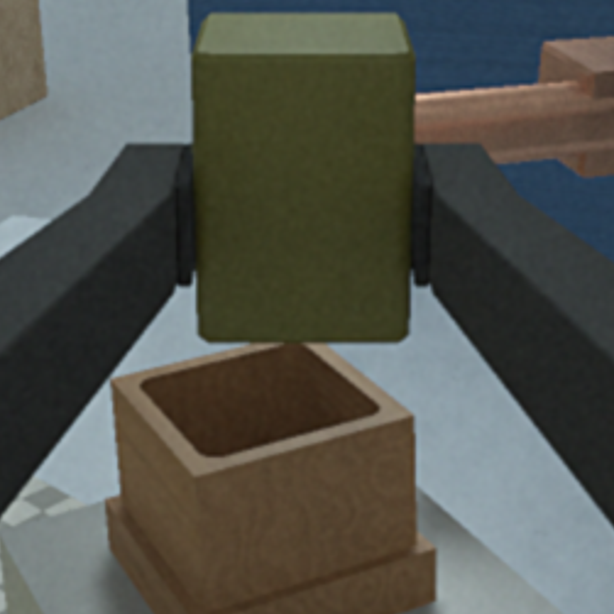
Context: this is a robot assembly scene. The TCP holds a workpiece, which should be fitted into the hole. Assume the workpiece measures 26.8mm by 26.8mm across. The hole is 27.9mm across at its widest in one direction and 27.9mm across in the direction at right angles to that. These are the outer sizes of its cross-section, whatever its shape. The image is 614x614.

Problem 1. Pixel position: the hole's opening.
(257, 396)

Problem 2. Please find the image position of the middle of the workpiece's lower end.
(303, 306)

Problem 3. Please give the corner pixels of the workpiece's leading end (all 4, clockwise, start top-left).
(214, 272), (391, 272), (403, 344), (203, 344)

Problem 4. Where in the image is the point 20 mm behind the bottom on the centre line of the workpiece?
(303, 162)

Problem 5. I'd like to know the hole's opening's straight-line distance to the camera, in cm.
21.7 cm

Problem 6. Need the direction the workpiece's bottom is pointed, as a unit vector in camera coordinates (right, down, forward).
[0.00, 0.96, 0.29]

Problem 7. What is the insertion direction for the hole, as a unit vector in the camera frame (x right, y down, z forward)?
[0.04, 0.95, 0.31]

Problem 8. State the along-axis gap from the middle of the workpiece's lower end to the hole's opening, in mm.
19.8

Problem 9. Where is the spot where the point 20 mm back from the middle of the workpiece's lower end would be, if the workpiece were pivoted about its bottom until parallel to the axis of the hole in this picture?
(297, 163)

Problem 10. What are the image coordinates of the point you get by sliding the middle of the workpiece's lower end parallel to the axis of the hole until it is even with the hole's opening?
(309, 438)

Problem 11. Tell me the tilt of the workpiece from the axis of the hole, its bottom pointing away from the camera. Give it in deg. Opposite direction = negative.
-1.1

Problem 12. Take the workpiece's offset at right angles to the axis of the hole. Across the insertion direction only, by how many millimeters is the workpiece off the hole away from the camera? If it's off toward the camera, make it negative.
-13.6 mm

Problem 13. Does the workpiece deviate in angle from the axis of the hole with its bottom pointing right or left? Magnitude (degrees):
2.3° left

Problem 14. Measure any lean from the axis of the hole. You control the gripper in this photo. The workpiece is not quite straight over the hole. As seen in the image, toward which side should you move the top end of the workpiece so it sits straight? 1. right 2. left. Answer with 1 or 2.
2

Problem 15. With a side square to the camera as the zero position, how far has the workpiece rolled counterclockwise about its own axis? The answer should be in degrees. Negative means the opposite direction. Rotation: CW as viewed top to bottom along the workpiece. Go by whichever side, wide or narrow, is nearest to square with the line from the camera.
0.0

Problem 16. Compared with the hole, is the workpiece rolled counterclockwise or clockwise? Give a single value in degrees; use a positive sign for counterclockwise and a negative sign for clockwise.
-26.4

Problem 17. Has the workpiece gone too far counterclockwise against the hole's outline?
No

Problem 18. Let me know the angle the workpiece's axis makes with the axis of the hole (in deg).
2.6
